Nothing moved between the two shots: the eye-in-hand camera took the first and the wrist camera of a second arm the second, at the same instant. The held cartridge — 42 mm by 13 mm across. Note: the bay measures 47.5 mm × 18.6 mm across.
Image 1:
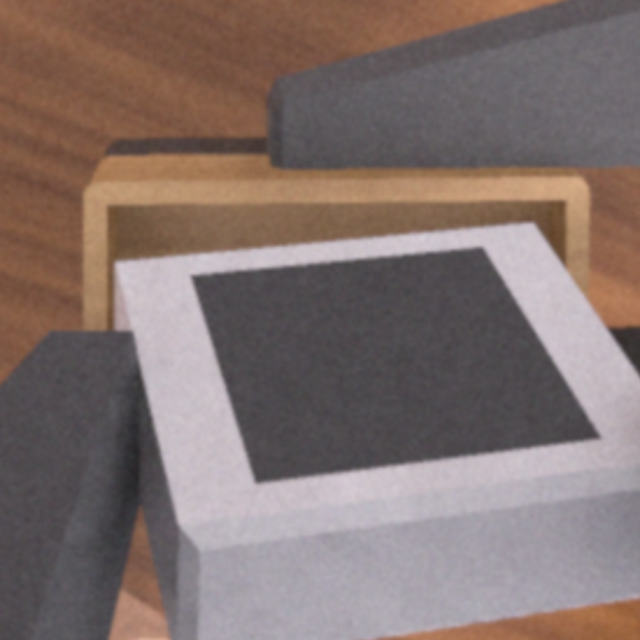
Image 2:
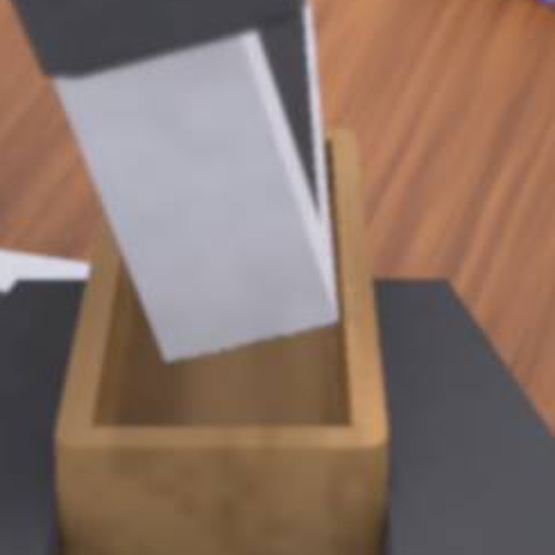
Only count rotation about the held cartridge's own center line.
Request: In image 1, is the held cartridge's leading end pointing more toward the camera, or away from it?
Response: Away
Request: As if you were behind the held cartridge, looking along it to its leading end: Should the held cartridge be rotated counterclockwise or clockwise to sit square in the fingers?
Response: Counterclockwise
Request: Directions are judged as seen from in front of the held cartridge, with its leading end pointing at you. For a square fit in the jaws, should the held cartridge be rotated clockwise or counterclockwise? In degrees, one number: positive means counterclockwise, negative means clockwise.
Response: -3
